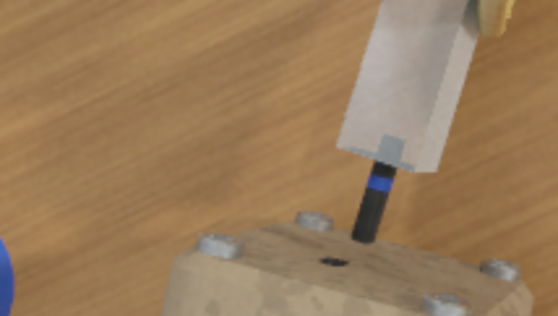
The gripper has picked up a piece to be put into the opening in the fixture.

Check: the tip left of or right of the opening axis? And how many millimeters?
2.9 mm right
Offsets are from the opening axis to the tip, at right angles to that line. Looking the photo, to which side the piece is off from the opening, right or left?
Right
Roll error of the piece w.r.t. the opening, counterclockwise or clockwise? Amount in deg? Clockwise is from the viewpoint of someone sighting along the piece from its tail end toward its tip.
Can't tell exactly from this view: somewhere between 15° clockwise and 19° counterclockwise. A closer look or another angle would help.
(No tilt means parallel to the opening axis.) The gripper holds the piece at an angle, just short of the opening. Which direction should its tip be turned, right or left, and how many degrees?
Right, 5 degrees
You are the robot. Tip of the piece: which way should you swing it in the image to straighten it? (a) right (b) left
a
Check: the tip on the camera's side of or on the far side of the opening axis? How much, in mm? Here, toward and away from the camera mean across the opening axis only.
2.7 mm to the far side
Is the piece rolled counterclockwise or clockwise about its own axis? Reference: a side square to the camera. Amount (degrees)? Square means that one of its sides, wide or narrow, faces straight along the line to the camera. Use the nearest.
Unclear from this view: somewhere between 24° clockwise and 10° counterclockwise. I'd look again from closer, or from another side.
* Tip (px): (362, 240)
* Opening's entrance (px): (334, 262)
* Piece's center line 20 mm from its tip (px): (409, 90)
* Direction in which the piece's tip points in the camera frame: [-0.30, 0.95, -0.07]
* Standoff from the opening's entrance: 2.9 mm
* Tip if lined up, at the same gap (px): (339, 239)
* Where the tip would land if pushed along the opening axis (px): (357, 262)
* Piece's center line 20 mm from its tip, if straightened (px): (395, 86)
